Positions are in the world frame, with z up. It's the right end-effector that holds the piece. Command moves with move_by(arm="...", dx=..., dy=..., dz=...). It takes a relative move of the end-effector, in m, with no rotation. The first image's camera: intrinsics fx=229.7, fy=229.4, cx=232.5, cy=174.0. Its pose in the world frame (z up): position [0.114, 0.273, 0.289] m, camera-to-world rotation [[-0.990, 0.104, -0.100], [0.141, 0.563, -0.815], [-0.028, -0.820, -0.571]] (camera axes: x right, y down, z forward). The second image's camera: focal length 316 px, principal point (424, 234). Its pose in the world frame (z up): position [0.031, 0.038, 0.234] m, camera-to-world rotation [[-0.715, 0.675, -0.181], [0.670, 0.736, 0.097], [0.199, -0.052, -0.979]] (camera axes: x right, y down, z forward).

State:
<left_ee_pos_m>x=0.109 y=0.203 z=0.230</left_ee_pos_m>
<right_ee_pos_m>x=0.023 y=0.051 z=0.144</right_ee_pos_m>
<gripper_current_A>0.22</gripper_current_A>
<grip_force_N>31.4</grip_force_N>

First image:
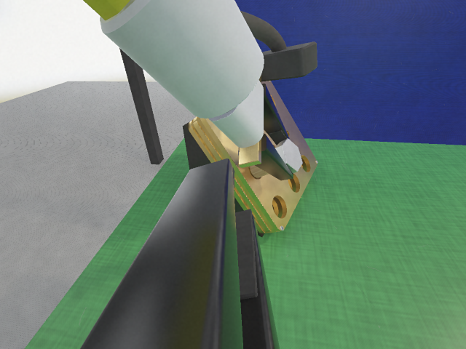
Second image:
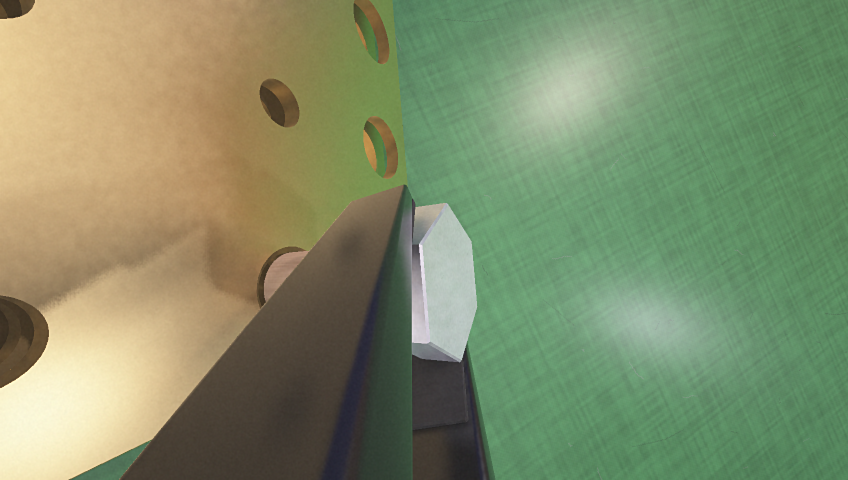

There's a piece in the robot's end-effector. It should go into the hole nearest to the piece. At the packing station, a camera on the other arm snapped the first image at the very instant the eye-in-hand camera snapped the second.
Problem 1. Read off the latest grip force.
31.4 N
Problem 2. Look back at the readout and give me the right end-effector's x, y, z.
x=0.023 y=0.051 z=0.144
